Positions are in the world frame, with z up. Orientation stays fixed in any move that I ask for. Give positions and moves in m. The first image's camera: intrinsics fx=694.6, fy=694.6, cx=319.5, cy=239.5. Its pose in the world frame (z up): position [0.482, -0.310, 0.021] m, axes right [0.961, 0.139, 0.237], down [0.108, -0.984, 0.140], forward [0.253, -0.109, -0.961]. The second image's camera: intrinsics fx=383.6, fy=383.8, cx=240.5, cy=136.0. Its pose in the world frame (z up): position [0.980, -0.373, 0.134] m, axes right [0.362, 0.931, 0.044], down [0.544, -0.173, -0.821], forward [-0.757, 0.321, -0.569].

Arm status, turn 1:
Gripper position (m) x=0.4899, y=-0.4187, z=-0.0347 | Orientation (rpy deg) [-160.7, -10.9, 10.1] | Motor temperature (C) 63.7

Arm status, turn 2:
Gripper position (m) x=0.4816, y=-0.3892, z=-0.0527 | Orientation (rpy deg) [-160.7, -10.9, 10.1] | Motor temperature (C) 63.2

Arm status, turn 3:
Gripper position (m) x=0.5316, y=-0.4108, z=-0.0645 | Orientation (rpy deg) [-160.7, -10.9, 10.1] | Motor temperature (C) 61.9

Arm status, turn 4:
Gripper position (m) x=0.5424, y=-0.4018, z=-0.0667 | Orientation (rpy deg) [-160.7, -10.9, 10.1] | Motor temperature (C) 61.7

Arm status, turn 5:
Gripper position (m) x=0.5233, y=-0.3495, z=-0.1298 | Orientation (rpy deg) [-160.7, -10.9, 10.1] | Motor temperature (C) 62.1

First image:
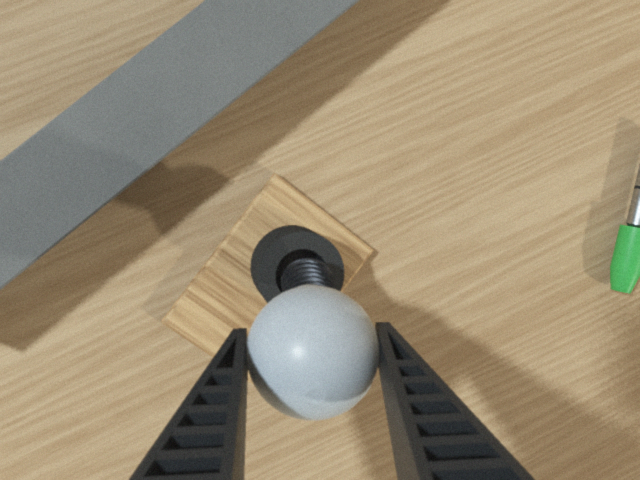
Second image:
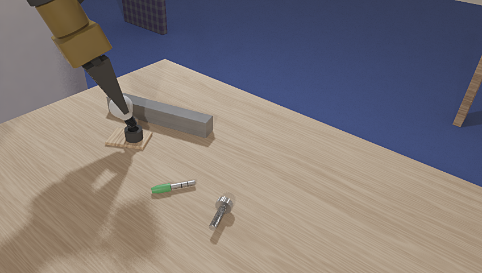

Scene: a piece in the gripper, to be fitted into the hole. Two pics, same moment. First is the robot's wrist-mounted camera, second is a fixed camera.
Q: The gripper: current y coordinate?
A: -0.3495 m

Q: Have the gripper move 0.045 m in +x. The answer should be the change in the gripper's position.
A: x=0.0450, y=0.0000, z=0.0000

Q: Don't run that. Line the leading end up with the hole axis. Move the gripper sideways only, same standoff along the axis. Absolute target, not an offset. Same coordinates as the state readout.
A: x=0.5233, y=-0.3497, z=-0.1298
